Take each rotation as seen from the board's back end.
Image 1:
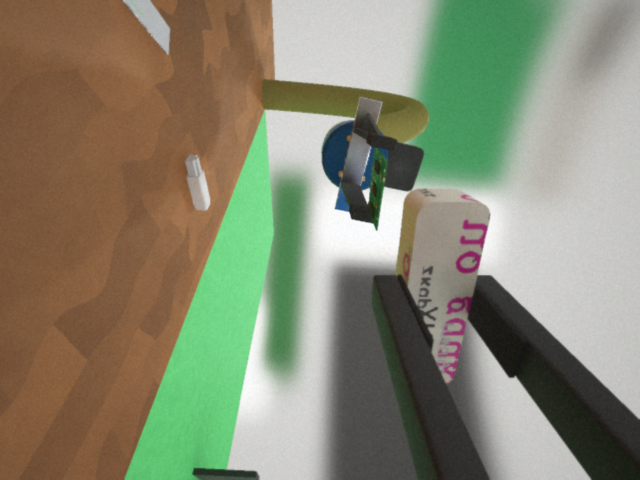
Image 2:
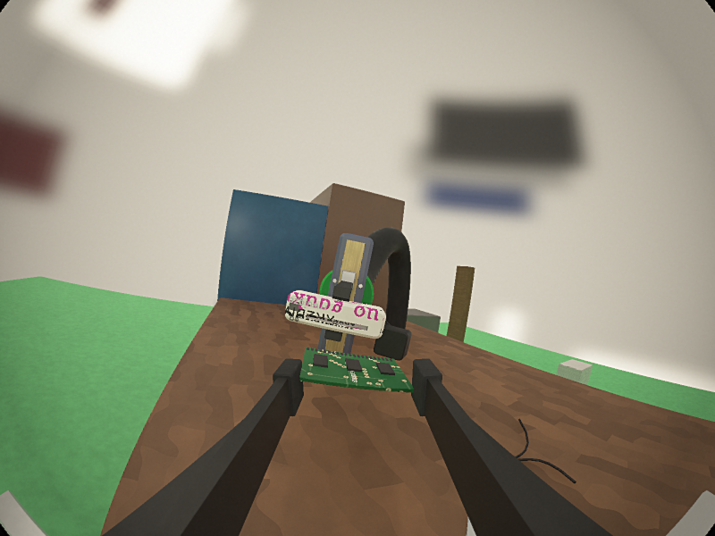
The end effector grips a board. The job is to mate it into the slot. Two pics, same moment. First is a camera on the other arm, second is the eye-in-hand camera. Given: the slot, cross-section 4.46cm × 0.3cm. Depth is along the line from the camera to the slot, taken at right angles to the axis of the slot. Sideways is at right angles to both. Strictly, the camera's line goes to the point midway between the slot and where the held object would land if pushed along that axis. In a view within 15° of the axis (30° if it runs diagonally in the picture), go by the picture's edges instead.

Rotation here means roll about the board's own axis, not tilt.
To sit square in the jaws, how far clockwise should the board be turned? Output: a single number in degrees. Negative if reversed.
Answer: -10

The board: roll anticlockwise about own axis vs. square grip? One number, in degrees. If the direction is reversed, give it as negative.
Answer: -10
